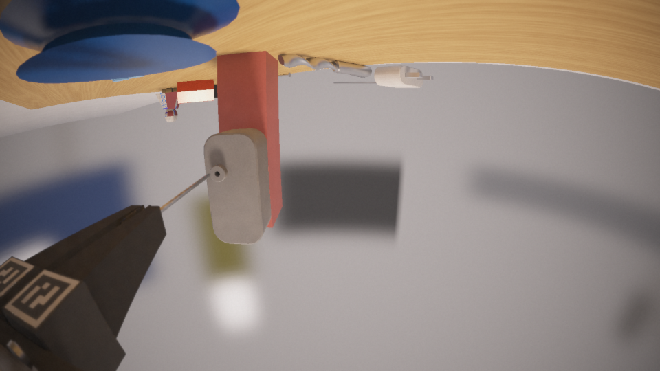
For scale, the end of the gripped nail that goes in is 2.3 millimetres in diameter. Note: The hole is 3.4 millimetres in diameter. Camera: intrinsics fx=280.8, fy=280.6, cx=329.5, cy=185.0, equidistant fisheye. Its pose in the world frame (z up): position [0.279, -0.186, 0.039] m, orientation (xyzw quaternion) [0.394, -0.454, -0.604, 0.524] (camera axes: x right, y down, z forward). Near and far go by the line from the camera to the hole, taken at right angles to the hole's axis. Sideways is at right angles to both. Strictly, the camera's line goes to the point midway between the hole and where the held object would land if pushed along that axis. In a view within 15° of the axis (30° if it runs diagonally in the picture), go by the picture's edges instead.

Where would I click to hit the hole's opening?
(217, 173)
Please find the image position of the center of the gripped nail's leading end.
(210, 173)
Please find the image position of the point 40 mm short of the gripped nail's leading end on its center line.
(173, 200)
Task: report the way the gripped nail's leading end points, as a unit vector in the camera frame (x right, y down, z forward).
[0.03, -0.33, 0.94]
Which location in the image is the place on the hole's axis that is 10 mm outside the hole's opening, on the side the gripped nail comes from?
(210, 178)
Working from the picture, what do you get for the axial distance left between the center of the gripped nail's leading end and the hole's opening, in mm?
12 mm
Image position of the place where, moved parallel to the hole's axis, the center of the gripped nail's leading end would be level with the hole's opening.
(218, 168)
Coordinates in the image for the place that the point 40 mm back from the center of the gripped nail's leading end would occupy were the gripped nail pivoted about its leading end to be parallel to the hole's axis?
(175, 196)
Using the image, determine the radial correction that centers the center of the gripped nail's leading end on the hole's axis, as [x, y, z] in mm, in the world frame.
[0.2, 1.2, 3.1]
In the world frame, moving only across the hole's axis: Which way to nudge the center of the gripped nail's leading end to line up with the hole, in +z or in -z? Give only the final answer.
+z
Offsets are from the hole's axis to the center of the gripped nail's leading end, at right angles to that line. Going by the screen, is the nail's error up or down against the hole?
The error is up on the screen.
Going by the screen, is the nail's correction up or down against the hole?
The correction is down on the screen.
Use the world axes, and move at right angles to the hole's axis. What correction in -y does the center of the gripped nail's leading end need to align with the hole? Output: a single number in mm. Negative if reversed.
-1
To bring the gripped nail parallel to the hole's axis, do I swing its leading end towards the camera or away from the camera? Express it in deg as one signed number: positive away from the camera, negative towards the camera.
3
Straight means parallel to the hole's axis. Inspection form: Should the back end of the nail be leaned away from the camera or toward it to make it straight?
The back end should be leaned 3° toward the camera.
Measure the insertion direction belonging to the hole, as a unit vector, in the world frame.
[-0.99, 0.14, 0.00]
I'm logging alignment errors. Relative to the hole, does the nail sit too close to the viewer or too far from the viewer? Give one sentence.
It sits too close to the viewer.
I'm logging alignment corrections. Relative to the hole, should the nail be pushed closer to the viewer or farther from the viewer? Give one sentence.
It should be pushed farther from the viewer.
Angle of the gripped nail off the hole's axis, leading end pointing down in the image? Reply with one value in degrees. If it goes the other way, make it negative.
-2
